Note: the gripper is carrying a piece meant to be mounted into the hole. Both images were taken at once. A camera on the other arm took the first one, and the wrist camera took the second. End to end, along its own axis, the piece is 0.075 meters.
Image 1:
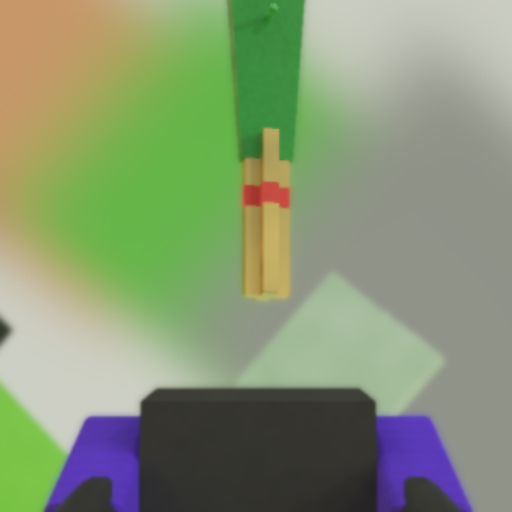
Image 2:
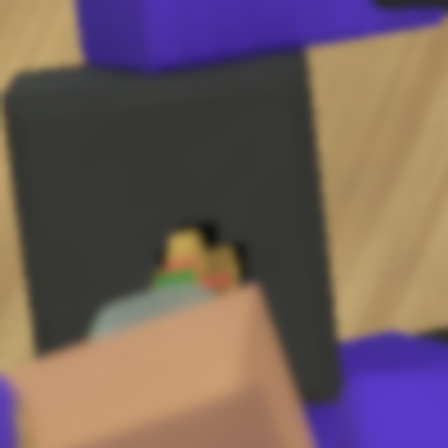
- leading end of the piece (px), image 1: [265, 297]
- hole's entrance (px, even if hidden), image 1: [249, 393]
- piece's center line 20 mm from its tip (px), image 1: [265, 129]
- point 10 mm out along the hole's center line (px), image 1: [249, 309]
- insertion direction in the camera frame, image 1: [0.00, 1.00, -0.02]
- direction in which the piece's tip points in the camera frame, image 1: [0.00, 1.00, -0.02]
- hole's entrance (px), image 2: [202, 266]
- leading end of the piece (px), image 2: [196, 269]
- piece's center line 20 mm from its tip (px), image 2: [192, 329]
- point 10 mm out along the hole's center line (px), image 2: [201, 292]
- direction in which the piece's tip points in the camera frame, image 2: [0.03, -0.27, 0.96]
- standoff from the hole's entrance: 11 mm
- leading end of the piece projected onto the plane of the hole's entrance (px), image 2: [198, 240]
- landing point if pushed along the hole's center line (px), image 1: [265, 393]
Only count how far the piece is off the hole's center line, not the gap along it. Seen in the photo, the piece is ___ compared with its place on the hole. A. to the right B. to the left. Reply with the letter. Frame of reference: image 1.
A
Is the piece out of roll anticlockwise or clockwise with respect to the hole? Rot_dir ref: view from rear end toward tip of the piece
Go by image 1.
anticlockwise
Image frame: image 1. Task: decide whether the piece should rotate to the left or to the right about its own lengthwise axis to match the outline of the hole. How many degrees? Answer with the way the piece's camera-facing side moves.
left, 13°
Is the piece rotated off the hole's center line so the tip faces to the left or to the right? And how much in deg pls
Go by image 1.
0°
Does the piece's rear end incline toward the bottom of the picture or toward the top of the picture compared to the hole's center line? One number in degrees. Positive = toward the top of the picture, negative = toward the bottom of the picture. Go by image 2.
0
